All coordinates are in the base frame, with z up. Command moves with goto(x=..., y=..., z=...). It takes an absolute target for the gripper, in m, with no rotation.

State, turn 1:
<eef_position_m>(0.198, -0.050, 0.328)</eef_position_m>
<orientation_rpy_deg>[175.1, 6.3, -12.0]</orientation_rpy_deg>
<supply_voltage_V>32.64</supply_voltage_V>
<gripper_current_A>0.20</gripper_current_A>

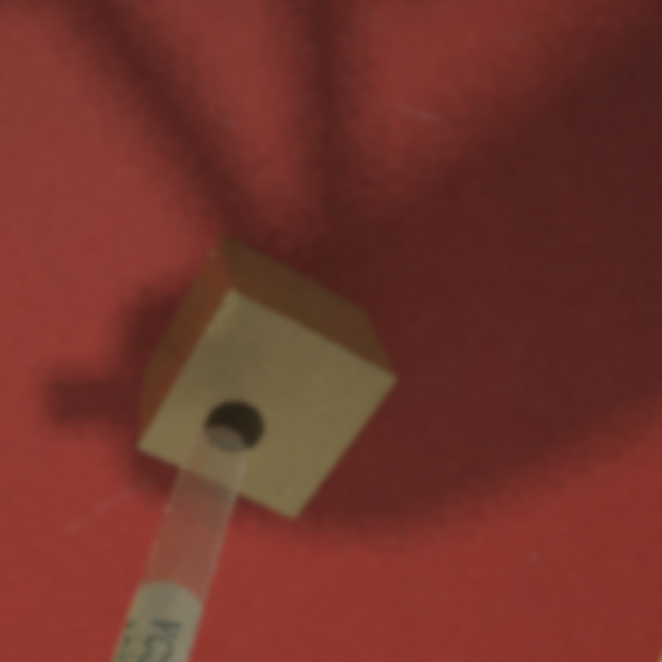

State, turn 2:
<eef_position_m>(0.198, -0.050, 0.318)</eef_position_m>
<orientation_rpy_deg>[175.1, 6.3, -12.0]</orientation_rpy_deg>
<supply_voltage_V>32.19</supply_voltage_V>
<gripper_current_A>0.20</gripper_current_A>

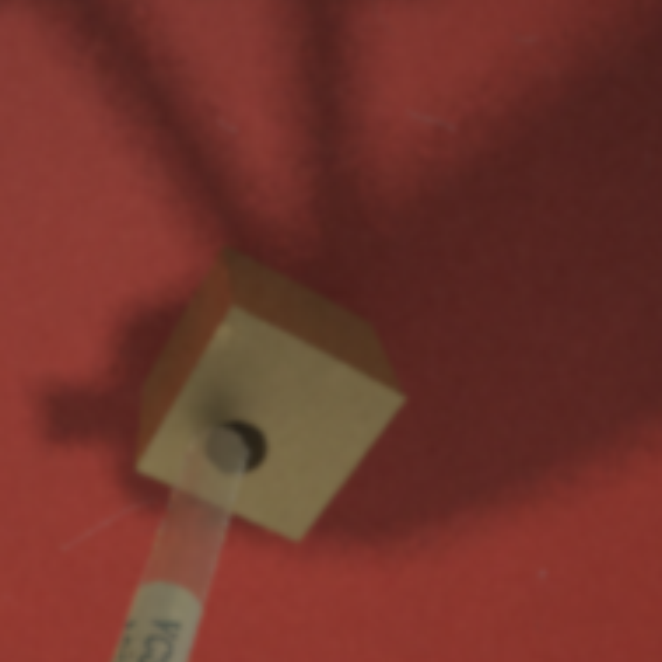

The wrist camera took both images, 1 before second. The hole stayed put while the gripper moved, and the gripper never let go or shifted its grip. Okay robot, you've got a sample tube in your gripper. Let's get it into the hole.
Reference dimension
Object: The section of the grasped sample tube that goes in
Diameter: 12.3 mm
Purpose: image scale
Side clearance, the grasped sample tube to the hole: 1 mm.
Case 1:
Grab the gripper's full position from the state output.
(0.198, -0.050, 0.318)

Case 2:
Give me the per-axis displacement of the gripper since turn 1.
(0.000, 0.000, -0.010)

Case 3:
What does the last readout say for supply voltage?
32.19 V
